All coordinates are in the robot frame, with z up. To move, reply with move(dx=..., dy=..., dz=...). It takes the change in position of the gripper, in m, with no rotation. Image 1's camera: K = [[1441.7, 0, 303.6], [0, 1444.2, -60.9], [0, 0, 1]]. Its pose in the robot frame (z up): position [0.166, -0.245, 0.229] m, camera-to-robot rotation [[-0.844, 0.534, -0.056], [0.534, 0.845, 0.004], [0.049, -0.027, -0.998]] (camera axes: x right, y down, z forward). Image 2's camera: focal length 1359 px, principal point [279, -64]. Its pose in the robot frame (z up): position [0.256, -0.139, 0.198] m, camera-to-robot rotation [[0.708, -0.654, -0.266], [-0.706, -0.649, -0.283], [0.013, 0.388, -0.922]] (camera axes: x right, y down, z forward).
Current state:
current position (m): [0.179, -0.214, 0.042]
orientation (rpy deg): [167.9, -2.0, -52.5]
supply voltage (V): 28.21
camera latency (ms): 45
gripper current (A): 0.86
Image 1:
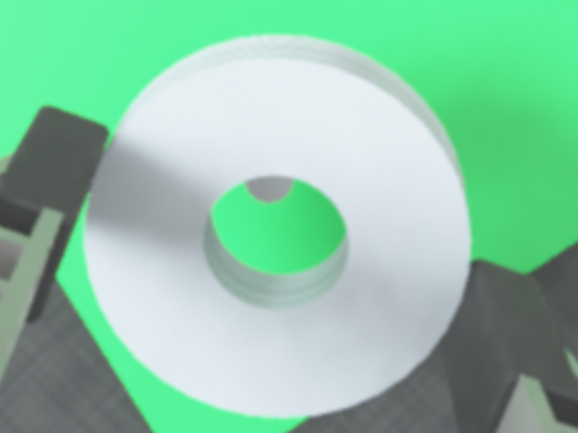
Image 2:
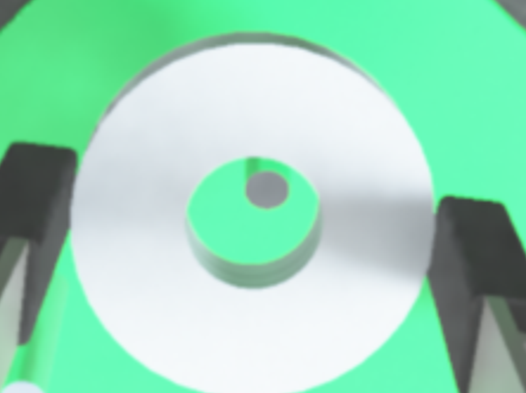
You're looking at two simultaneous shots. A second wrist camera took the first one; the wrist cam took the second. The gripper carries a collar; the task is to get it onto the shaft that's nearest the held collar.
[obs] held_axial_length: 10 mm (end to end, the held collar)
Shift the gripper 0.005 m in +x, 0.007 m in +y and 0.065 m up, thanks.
move(dx=0.005, dy=0.007, dz=0.065)
